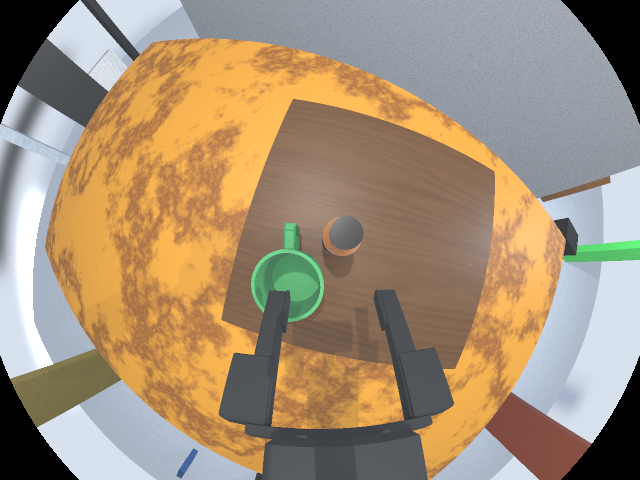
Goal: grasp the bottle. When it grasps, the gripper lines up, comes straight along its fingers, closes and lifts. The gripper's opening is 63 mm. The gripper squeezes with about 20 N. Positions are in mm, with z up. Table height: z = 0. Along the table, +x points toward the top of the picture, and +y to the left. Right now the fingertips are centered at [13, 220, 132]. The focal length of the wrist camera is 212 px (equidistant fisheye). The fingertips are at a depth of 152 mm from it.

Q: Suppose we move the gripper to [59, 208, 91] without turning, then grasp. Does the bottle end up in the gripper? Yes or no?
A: Yes

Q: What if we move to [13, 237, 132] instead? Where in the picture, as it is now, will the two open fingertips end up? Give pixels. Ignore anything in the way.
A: [266, 293] and [351, 294]

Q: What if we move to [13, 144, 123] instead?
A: [386, 291] and [450, 286]

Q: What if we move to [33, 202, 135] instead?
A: [313, 268] and [398, 267]

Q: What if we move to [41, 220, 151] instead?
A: [285, 256] and [382, 256]
